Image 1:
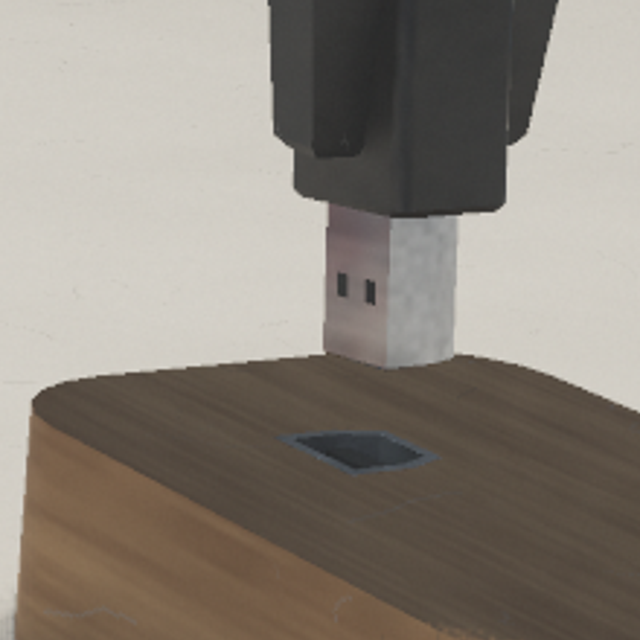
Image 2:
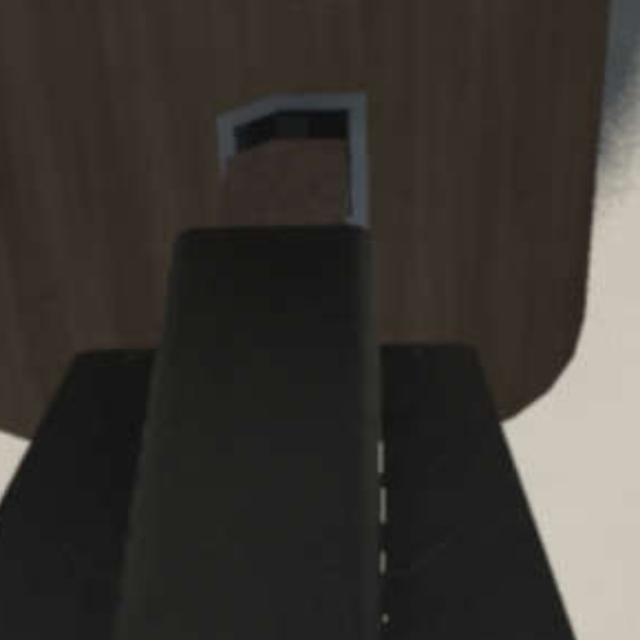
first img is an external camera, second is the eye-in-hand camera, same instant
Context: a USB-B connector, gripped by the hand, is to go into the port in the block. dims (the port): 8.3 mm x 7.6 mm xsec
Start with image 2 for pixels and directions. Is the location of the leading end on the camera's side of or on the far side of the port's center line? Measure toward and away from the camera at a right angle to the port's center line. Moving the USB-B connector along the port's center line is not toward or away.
camera's side
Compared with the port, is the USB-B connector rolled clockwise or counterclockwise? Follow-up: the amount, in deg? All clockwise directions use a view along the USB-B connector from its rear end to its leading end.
0°
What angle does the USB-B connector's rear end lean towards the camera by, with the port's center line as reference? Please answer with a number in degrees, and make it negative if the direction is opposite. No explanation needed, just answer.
-5
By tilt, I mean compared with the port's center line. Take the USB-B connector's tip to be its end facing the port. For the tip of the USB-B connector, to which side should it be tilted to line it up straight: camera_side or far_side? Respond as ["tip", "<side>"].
["tip", "far_side"]
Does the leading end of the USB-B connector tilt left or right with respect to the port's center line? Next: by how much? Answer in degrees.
left, 1°
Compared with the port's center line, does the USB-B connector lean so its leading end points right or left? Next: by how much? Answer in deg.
left, 1°
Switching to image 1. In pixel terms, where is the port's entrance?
(362, 450)
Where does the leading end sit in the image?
(392, 358)
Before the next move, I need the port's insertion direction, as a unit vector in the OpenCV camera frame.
[-0.07, 0.97, 0.23]
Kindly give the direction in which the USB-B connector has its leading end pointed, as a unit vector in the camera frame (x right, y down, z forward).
[-0.02, 0.99, 0.15]
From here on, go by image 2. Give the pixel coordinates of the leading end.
(288, 191)
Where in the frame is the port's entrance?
(293, 164)
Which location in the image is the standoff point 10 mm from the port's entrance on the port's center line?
(287, 246)
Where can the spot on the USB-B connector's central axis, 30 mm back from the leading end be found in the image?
(265, 590)
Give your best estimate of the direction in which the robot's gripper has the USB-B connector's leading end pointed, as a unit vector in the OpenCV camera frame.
[0.00, -0.60, 0.80]
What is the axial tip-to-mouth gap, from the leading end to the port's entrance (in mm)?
8.1 mm
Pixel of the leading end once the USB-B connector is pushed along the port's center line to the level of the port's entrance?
(293, 127)
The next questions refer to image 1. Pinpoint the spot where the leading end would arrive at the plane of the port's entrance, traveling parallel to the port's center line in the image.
(382, 460)
